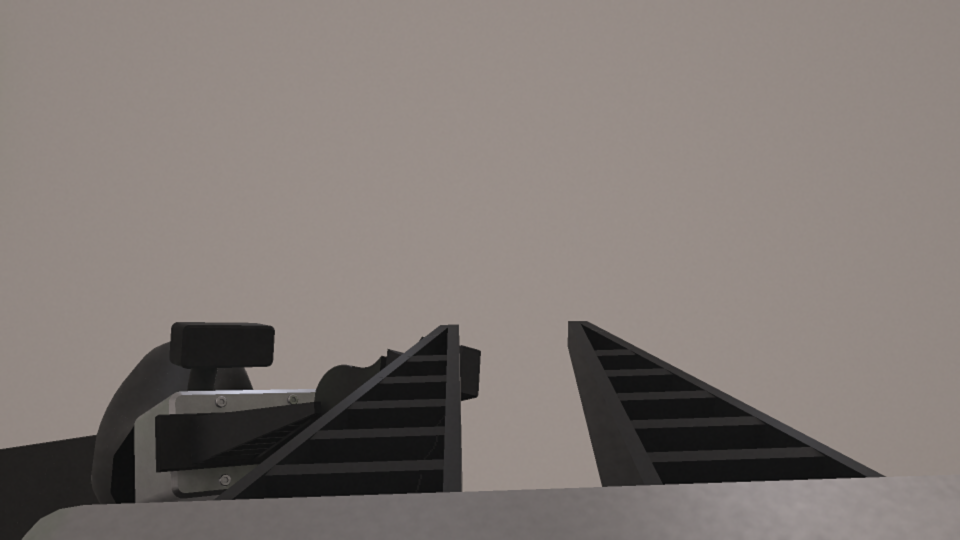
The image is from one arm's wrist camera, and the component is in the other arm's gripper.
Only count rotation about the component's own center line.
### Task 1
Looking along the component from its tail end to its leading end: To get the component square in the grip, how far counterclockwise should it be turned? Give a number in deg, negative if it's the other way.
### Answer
-12
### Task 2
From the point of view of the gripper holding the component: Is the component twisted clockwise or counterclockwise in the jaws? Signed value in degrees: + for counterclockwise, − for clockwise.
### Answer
12
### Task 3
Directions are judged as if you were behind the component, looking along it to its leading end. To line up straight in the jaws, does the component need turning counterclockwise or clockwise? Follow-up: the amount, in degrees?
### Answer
Clockwise, 12 degrees
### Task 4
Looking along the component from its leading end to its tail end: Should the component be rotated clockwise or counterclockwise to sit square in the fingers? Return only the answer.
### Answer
Counterclockwise
